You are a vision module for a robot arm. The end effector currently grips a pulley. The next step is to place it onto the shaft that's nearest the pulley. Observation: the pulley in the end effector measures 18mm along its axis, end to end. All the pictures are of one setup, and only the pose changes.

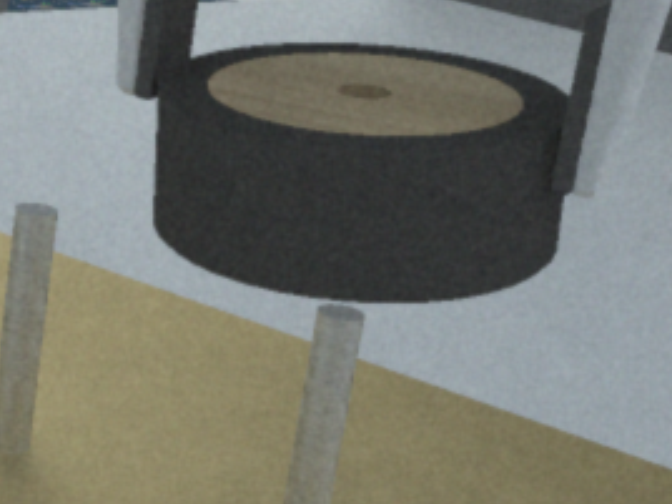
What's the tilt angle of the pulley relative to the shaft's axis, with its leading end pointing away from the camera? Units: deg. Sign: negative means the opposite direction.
3.6

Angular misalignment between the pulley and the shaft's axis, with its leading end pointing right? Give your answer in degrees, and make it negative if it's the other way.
5.0

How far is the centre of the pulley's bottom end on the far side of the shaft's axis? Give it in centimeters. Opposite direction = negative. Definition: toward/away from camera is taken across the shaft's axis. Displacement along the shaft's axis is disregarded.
-1.23
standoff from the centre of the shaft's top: 1.43 cm

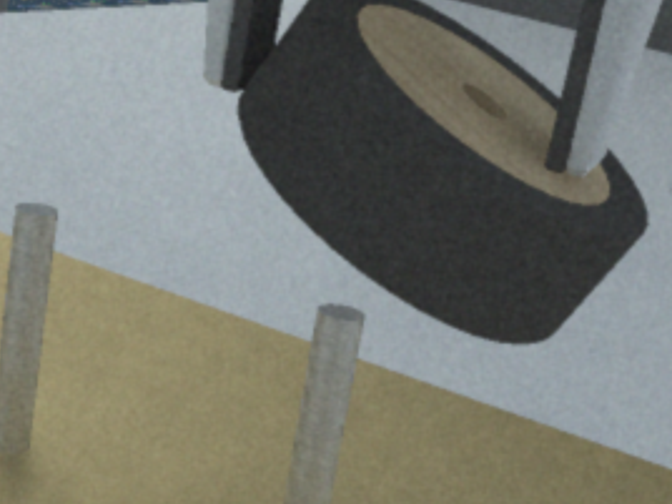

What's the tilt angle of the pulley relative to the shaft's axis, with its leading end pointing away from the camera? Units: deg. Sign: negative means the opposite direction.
7.7

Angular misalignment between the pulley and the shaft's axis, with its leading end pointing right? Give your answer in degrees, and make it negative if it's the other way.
-26.3

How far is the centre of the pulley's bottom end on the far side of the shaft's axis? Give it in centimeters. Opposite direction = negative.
-0.57
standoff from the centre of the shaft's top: 1.61 cm

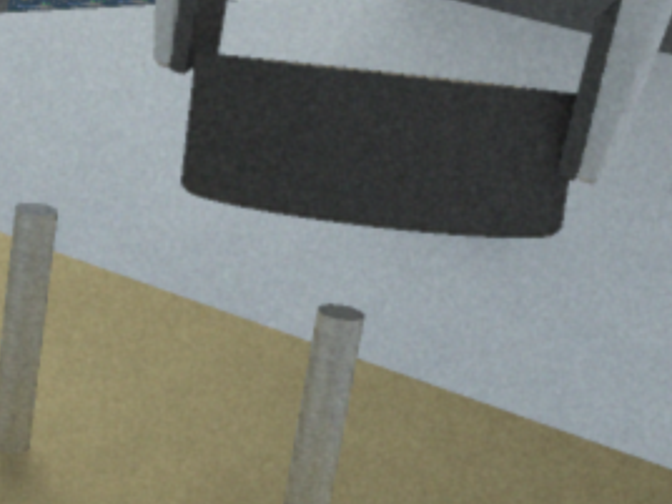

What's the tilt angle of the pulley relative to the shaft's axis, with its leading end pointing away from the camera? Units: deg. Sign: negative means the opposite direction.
-10.1

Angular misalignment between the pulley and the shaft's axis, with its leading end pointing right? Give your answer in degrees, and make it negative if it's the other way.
2.7

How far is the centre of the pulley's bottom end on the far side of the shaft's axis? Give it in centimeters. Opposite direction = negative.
0.12
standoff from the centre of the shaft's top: 1.38 cm

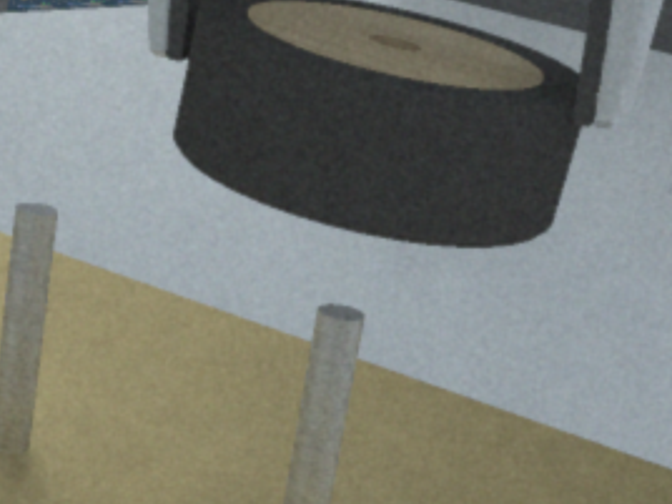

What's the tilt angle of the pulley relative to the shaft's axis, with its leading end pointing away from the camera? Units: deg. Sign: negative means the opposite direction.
1.4

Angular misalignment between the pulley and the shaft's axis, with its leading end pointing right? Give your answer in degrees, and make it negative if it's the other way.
-4.0

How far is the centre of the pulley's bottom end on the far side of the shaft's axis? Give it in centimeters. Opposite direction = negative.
-0.17
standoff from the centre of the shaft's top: 1.85 cm

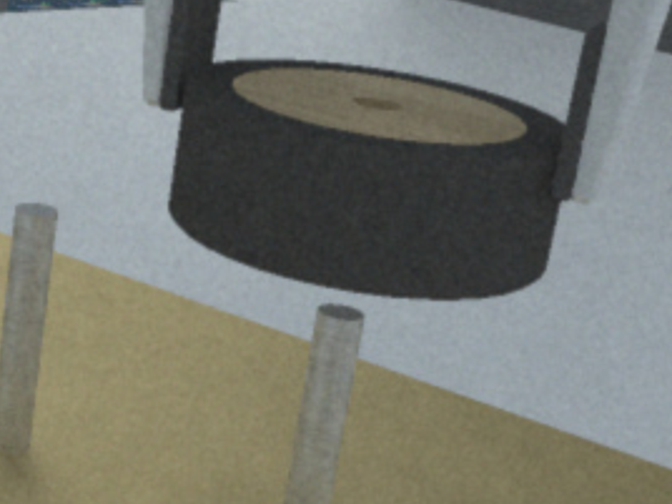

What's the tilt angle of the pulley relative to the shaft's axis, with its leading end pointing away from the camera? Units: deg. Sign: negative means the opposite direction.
0.0

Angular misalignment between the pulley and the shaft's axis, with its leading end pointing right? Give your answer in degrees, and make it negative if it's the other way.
0.0

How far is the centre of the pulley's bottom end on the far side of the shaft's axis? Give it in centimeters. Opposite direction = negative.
0.00
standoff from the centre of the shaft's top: 1.02 cm

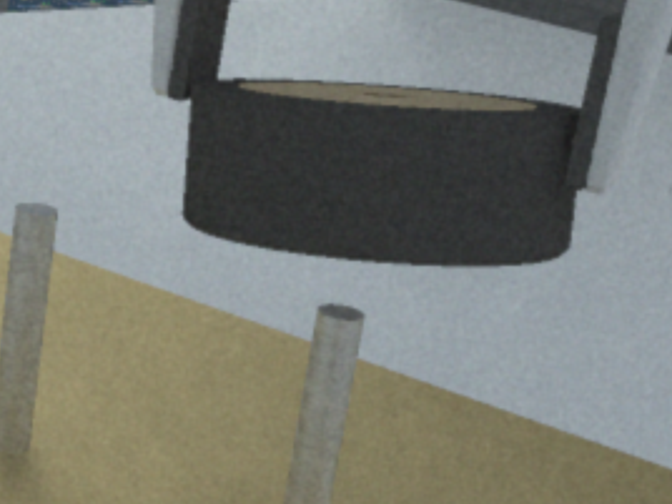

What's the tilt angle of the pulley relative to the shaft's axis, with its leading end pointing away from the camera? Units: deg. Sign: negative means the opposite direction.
-7.7

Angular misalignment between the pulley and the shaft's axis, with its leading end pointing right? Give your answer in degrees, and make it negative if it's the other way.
4.9

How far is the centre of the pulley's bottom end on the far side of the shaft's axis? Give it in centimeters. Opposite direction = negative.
-0.24
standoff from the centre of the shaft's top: 1.17 cm

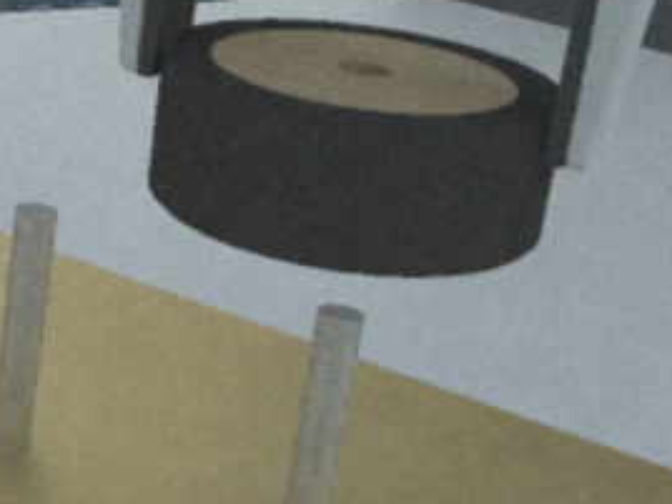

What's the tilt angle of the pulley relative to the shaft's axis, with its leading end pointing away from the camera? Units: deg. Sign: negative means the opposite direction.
3.2

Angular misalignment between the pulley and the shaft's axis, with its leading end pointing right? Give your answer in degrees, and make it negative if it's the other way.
0.8

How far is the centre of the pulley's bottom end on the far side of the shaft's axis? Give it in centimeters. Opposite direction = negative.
-0.72
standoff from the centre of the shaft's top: 1.58 cm

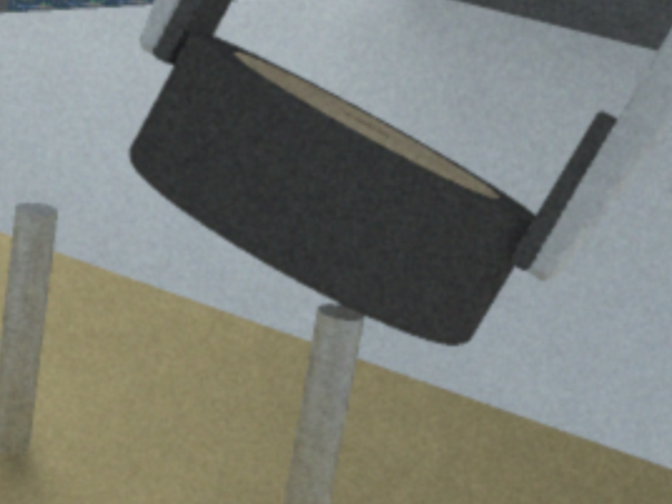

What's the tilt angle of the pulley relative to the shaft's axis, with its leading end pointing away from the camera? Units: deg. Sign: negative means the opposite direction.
-8.0

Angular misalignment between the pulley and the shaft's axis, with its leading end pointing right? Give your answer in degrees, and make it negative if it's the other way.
-19.6

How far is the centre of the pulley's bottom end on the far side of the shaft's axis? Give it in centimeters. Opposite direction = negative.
-0.72
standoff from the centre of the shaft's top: 0.97 cm
